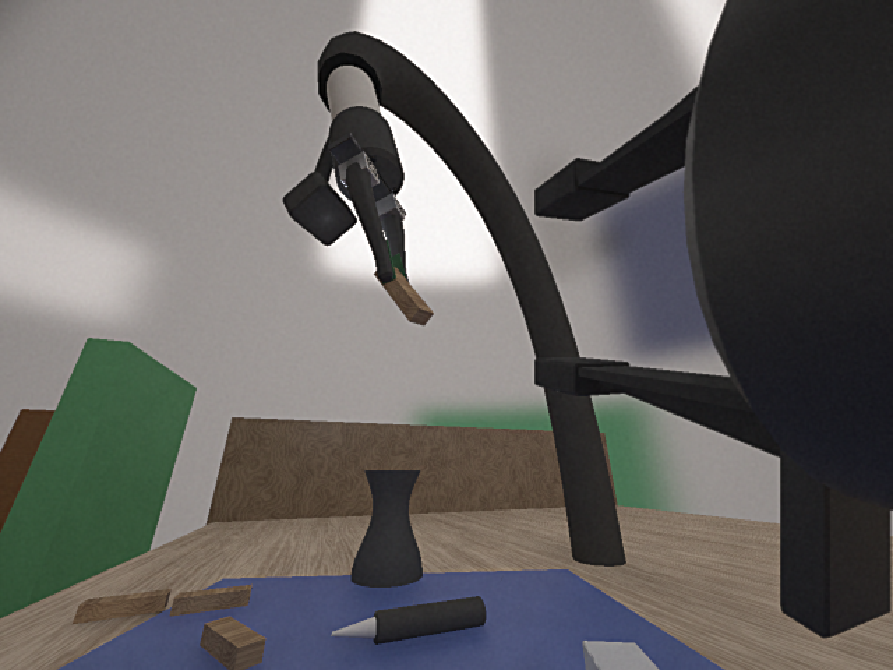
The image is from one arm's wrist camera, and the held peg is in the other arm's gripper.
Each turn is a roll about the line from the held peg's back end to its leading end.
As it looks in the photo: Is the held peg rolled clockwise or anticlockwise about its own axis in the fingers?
anticlockwise
